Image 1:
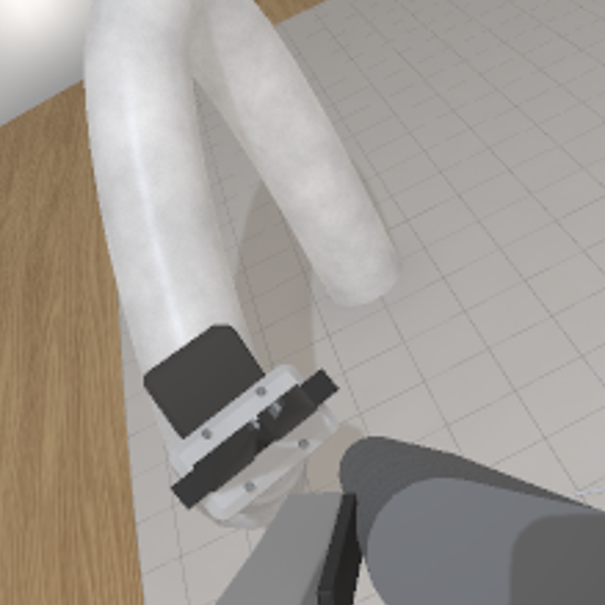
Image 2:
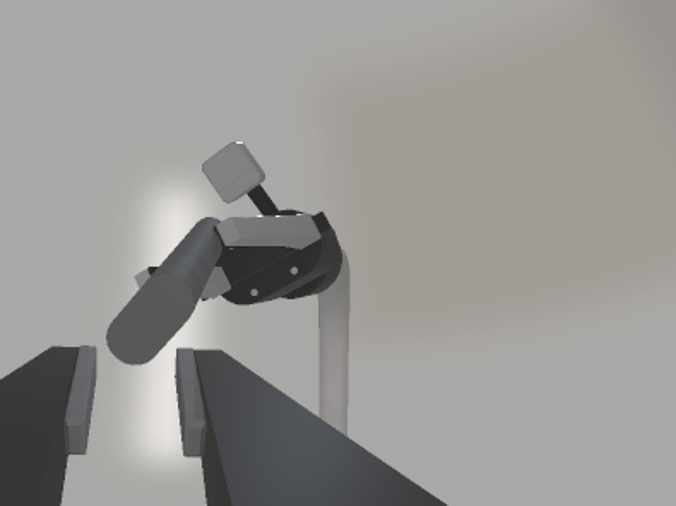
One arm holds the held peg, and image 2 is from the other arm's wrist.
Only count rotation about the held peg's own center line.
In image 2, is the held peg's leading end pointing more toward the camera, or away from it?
Toward
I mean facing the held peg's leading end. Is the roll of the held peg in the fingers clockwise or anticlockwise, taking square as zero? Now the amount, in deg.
Anticlockwise, 16°
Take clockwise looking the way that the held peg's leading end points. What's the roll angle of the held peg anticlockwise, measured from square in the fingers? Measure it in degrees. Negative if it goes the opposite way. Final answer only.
-16
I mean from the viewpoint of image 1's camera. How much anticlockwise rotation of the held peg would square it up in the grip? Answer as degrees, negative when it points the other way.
+16
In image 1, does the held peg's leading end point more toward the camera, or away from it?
Away
